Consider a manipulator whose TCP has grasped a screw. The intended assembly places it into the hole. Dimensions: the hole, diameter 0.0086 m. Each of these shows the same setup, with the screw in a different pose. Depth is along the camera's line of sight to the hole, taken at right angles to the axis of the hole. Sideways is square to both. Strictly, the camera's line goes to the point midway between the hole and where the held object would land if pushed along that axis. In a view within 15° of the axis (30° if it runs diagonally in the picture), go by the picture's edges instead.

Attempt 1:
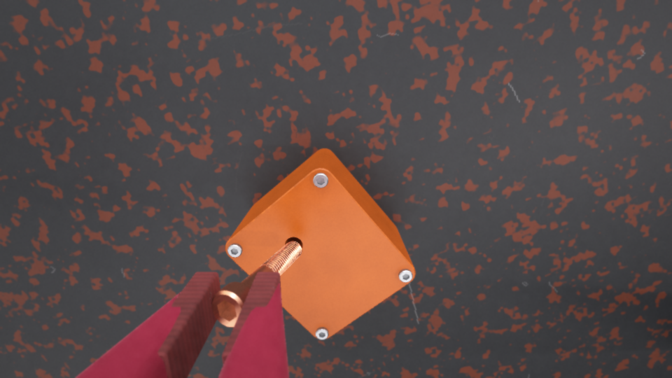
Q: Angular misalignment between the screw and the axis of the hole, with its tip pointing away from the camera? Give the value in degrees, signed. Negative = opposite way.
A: 0
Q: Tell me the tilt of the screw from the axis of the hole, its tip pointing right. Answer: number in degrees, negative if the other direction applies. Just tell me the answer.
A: 18

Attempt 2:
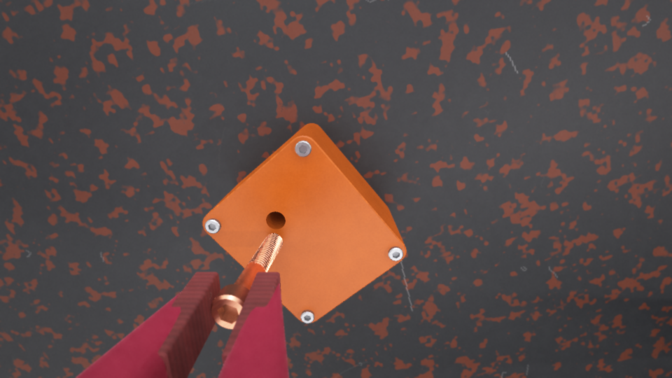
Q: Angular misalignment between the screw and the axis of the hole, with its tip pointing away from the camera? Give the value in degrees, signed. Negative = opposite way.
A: -3
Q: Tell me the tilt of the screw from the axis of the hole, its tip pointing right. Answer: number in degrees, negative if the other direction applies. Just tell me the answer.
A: 5

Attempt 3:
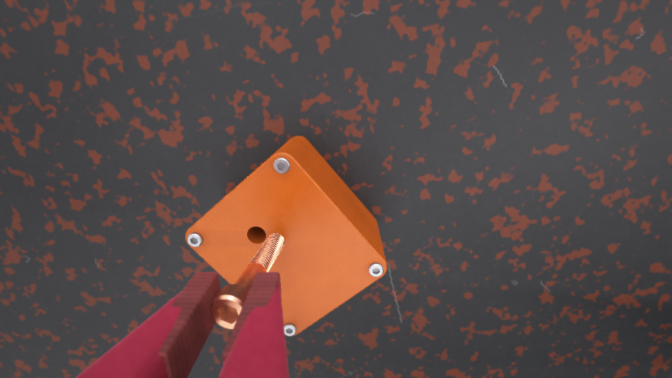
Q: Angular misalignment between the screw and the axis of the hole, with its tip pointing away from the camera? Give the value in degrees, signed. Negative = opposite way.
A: -3
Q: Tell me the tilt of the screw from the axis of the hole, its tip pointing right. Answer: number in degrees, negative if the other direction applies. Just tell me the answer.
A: 5

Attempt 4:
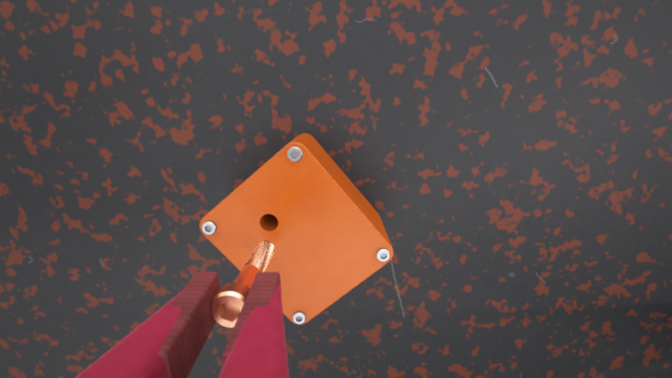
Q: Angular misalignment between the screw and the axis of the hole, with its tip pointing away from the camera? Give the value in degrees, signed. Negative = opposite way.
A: 2
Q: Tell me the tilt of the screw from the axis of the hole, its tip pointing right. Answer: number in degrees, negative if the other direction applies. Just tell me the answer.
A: 2

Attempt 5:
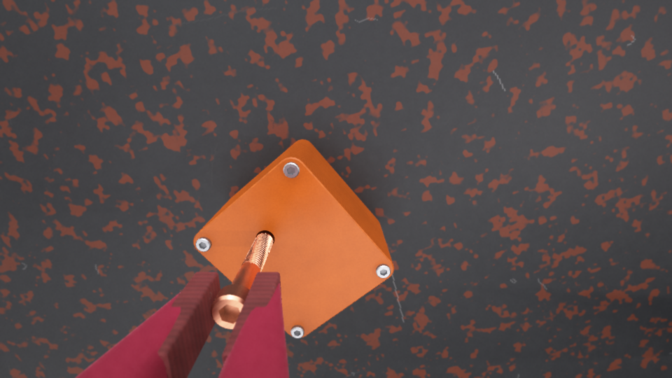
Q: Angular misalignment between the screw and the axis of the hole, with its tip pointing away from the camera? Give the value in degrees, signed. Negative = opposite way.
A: 0
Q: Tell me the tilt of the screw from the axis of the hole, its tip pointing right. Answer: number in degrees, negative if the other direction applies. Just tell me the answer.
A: 0

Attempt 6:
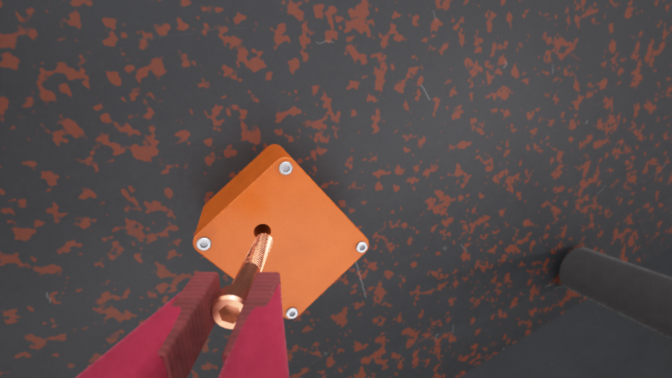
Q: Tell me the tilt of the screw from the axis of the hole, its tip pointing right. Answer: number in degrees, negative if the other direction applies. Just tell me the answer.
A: 17

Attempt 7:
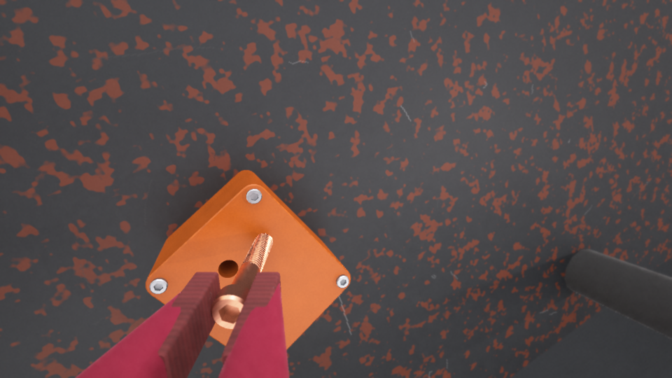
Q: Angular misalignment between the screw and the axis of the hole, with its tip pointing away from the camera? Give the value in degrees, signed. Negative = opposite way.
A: -5
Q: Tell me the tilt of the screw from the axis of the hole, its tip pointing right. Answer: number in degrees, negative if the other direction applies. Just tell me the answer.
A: 20

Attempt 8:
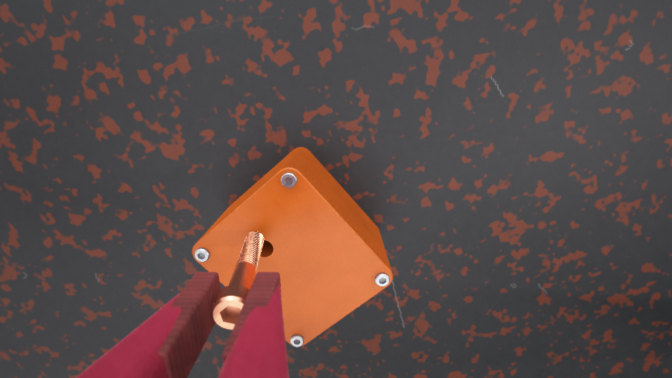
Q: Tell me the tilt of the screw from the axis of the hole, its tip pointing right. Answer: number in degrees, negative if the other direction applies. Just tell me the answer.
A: -5
